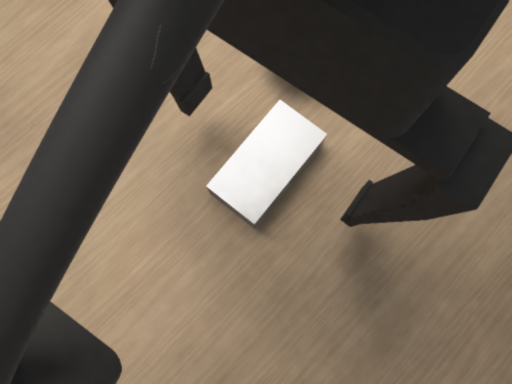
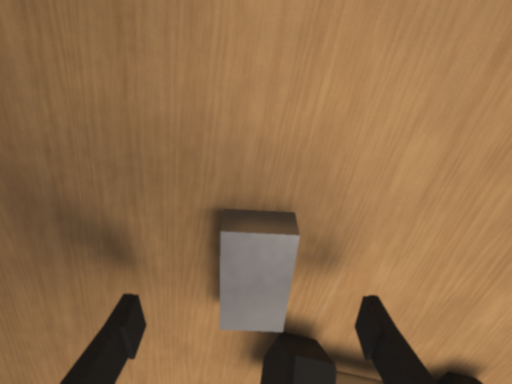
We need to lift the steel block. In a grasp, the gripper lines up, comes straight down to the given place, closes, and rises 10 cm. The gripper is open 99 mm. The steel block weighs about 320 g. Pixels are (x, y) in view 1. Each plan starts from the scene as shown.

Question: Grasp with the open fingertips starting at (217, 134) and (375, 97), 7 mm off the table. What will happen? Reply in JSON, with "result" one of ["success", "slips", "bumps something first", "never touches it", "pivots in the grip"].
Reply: {"result": "slips"}

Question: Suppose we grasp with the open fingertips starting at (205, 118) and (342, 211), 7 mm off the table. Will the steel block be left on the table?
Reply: No.

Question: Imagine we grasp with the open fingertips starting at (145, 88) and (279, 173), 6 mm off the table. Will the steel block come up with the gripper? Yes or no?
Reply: No

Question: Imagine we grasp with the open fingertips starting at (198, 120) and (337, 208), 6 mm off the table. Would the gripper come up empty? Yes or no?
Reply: No

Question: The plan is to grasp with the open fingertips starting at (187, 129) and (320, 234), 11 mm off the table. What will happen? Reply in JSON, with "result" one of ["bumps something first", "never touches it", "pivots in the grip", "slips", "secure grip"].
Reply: {"result": "secure grip"}

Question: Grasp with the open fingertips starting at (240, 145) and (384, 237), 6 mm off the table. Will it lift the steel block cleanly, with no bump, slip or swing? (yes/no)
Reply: yes

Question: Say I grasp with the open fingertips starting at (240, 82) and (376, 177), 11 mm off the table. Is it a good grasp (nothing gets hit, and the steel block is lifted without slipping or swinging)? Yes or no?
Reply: Yes

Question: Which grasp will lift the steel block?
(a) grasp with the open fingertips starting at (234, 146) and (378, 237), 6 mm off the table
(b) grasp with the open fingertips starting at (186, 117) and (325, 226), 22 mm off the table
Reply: (a)
